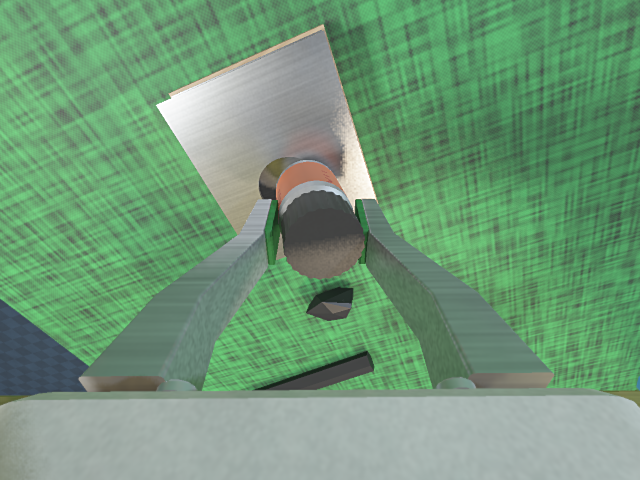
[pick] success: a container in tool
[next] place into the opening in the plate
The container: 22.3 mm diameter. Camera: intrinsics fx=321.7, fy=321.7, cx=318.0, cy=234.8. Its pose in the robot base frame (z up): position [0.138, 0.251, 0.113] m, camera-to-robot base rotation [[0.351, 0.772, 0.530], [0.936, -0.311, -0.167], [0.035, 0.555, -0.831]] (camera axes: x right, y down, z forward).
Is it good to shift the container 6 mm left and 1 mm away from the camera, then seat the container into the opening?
Not yet. Tilt the container's rear end 6° left and 5° away from the camera, pivoting on its leading end. Then make that move, and push it straight in.
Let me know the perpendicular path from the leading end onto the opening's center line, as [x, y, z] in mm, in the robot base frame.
[-1.9, -5.6, 0.0]
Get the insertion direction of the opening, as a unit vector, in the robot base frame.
[0.00, 0.00, -1.00]
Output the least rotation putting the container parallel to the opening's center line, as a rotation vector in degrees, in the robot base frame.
[8, 2, 0]
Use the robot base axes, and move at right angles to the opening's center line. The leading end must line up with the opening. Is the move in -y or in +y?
-y
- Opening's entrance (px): (290, 187)
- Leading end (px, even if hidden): (306, 188)
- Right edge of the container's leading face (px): (330, 188)
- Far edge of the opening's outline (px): (289, 215)
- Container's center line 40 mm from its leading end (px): (324, 243)
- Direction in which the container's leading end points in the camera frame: [-0.15, -0.48, 0.86]
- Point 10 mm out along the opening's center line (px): (289, 200)
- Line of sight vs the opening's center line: 25°
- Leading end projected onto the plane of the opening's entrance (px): (306, 186)
